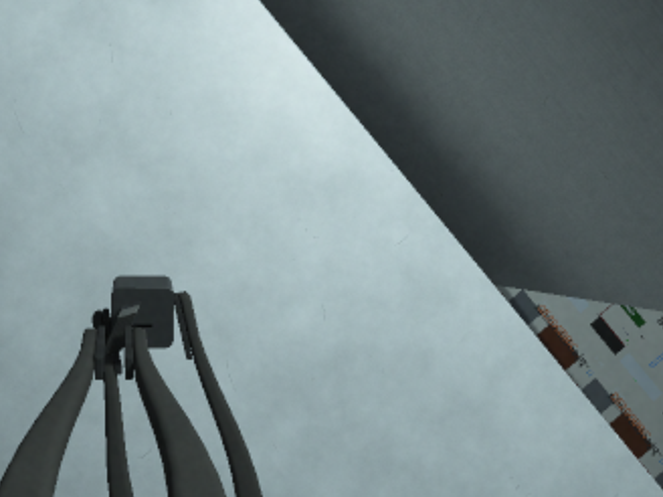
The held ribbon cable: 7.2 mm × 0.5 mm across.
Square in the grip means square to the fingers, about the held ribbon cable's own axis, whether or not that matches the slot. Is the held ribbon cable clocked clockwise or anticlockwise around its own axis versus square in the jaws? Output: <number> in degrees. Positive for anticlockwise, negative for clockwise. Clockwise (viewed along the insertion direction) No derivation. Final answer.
23
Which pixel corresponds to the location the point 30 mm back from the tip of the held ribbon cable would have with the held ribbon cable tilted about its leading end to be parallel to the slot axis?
(130, 333)
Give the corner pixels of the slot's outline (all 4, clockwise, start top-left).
(130, 325), (152, 325), (152, 328), (130, 328)
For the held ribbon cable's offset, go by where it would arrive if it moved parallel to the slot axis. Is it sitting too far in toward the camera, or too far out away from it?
Too far in toward the camera
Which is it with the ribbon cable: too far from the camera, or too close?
Too close to the camera, 9.6 mm.
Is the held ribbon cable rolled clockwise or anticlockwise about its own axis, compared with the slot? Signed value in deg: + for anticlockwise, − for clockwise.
22
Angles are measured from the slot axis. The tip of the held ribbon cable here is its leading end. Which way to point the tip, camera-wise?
Away from the camera.
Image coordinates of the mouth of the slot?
(141, 327)
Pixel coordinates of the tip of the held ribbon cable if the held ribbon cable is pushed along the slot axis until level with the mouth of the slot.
(132, 302)
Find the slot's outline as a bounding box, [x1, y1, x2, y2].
[130, 325, 152, 328]
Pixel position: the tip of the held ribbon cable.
(131, 303)
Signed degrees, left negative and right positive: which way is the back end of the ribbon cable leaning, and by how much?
-10°
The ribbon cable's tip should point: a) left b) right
a
